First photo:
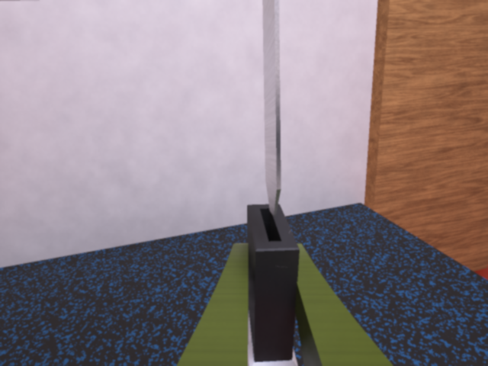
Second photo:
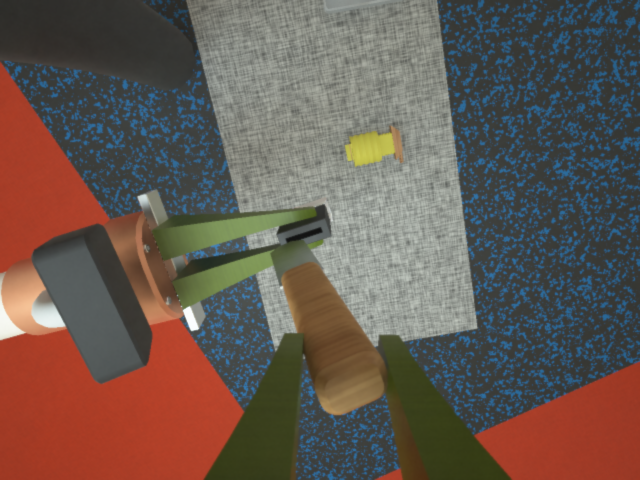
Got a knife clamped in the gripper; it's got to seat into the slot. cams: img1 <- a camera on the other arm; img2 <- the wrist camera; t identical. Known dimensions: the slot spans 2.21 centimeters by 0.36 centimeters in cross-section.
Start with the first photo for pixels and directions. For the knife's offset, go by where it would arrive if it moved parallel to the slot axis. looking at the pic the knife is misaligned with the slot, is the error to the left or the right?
to the right
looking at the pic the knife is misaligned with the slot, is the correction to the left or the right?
to the left
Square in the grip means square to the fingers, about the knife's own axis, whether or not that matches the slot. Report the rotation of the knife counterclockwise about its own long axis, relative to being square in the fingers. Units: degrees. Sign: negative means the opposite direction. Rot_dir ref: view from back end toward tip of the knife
+20.9
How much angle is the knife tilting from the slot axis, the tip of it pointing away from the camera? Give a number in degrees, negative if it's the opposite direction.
-11.7
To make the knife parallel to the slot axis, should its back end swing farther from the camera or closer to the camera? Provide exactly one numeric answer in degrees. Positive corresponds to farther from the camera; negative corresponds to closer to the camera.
-11.7
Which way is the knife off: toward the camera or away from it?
Toward the camera, 10.4 mm.
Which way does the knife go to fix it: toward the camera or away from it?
Away from the camera, 10.4 mm.
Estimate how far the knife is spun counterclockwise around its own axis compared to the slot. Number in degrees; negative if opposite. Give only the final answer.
+0.4
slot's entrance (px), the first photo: (269, 223)
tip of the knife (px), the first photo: (272, 213)
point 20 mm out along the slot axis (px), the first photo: (271, 160)
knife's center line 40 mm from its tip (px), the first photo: (270, 56)
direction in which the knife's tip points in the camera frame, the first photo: [0.03, 0.99, 0.13]
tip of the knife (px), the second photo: (285, 243)
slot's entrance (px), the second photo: (304, 235)
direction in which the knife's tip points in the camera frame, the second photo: [-0.19, -0.22, 0.96]
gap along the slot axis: 8.1 mm
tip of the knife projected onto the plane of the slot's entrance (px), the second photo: (286, 239)
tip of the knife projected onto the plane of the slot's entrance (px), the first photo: (271, 240)
